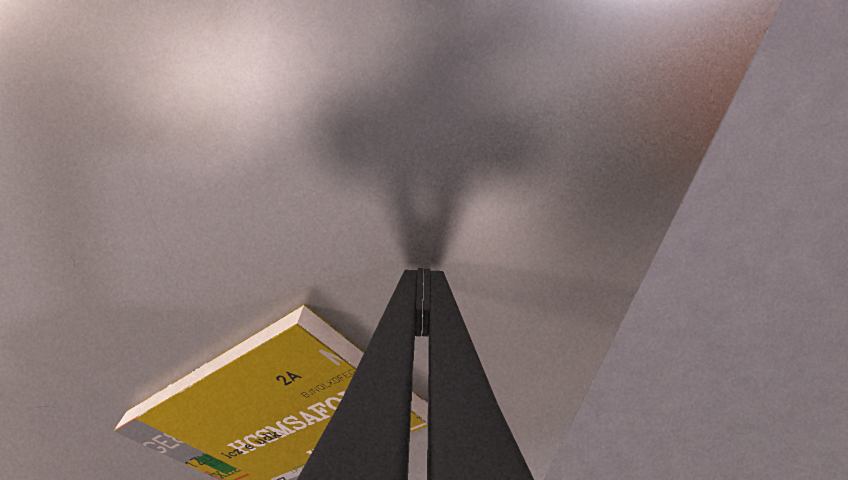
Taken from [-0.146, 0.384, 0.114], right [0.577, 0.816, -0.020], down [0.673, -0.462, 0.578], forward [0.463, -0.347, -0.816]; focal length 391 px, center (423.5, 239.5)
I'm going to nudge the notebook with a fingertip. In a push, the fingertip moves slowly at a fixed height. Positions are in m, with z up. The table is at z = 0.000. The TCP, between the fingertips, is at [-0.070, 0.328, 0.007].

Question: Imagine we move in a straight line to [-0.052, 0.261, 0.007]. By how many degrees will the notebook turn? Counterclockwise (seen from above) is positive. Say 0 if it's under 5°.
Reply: 0

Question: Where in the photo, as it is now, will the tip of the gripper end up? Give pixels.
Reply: [324, 370]
